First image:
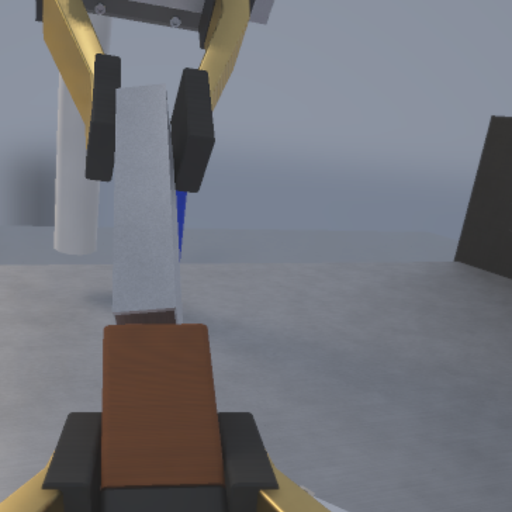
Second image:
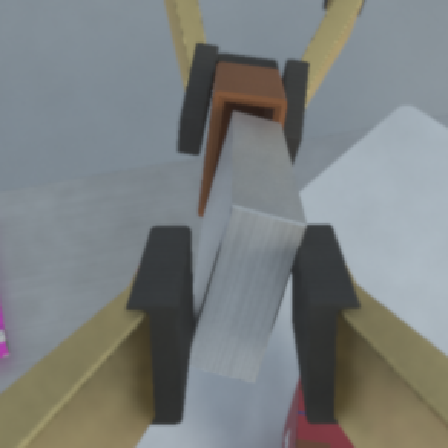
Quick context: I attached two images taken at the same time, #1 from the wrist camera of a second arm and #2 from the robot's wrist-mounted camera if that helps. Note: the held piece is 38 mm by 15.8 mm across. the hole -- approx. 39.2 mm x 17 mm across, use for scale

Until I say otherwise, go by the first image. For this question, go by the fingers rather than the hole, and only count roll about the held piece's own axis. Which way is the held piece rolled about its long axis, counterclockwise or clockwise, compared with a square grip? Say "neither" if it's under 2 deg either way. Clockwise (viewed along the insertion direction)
Clockwise
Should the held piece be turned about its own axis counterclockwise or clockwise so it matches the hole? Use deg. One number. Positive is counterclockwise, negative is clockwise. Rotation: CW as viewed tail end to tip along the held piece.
8
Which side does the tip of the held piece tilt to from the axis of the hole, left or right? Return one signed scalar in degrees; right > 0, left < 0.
-1
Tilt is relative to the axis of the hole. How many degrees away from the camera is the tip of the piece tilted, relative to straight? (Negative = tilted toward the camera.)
5°
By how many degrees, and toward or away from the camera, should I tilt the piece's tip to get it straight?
5 degrees, toward the camera.
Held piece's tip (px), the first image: (152, 352)
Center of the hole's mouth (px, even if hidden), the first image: (153, 380)
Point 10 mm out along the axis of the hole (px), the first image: (152, 350)
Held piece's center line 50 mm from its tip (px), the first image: (149, 216)
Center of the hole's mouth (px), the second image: (241, 160)
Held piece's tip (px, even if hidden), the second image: (241, 171)
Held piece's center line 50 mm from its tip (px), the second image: (242, 228)
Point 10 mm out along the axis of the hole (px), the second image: (241, 172)
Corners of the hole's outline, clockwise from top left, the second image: (224, 102), (274, 109), (257, 215), (208, 209)
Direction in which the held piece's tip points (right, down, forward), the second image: [0.03, -0.27, 0.96]
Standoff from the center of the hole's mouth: 9.2 mm
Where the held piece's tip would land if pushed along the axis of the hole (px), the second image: (240, 160)
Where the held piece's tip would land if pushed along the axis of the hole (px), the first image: (153, 380)
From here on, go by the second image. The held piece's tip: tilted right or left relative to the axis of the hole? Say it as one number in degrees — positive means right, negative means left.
0
